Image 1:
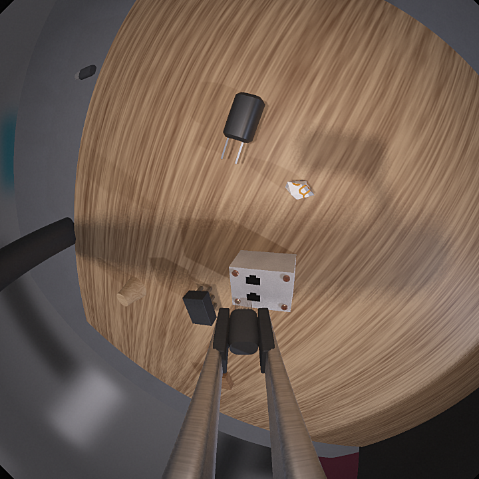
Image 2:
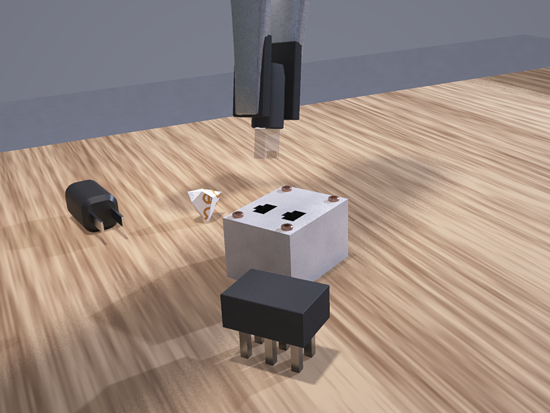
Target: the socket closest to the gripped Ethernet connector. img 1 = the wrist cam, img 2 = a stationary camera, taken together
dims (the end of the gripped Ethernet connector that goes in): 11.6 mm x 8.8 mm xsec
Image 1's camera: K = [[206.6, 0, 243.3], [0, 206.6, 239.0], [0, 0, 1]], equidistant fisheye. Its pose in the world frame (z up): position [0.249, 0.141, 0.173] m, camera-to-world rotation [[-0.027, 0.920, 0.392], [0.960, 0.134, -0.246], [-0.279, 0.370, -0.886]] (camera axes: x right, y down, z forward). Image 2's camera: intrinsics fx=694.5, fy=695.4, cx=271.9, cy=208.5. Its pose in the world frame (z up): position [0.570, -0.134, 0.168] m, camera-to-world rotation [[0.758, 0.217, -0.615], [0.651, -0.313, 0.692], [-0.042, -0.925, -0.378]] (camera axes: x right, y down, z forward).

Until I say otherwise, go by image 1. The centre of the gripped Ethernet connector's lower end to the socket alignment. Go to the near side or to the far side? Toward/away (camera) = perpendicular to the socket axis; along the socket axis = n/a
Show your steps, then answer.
Image 1: tip at [243, 303], socket at [252, 280]
Image 2: tip at [266, 158], socket at [265, 208]
Let g be the gap along the axis, d the offset away from image 1's camera, and s the offset to the right in image 1
s ≈ 0.8 mm
In image 1 it looks 18.2 mm out along the axis: 0.59 g + 0.81 d = 18.2
In image 2 it looks 24.8 mm out along the axis: 0.93 g - 0.32 d + 0.19 s = 24.8
Solving: g = 27.4 mm, d = 2.5 mm
Answer: near side
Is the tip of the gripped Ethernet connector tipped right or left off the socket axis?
left
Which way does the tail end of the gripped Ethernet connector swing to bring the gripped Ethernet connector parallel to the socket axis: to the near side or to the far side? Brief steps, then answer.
Tip at [243, 303]
30 mm back along its center line: [243, 329]
If it were straight, that would be at [230, 332]
The difference has a component of 6.4 px to the near side
At about 1.0 px/mm, that's 6.4 / 1.0 = 6.4 mm
Its tail end leans asin(6.4 / 30) = 12° that way, so its tip points to the far side
Answer: far side
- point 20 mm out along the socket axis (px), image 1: [246, 295]
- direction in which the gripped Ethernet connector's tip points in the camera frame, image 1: [0.00, -0.26, 0.97]
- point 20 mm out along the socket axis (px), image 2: [263, 172]
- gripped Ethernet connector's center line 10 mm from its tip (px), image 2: [267, 138]
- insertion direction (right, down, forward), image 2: [0.04, 0.92, 0.38]
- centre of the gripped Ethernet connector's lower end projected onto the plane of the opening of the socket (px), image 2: [269, 209]
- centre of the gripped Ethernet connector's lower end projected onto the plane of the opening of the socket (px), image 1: [252, 283]
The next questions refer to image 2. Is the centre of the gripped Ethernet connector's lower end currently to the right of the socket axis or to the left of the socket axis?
right
